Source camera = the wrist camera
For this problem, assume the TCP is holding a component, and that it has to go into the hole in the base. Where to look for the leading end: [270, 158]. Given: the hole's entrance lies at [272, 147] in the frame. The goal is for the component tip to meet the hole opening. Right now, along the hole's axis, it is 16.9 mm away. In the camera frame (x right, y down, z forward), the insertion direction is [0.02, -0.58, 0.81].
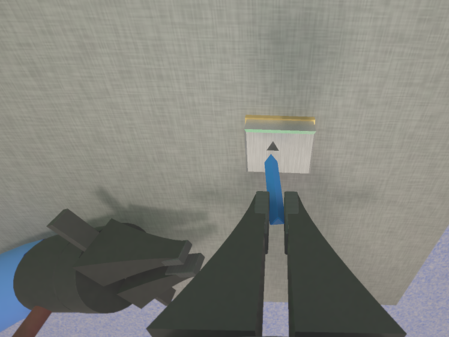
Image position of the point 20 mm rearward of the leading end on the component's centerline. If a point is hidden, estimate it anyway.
[273, 183]
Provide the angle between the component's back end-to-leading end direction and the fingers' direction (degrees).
13.2
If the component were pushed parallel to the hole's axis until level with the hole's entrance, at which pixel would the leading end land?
[271, 145]
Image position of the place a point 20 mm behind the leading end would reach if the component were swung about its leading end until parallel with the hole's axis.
[269, 178]
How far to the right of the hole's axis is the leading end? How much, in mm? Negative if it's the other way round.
-1.0
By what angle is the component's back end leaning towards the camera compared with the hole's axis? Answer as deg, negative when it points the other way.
-11.5
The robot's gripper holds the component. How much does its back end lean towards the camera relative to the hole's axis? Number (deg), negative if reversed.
-11.5
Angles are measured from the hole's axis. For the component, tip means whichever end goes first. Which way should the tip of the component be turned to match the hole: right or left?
Right
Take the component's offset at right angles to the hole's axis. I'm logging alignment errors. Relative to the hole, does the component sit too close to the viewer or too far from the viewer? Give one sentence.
It sits too close to the viewer.
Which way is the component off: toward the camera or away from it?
Toward the camera, 1.8 mm.
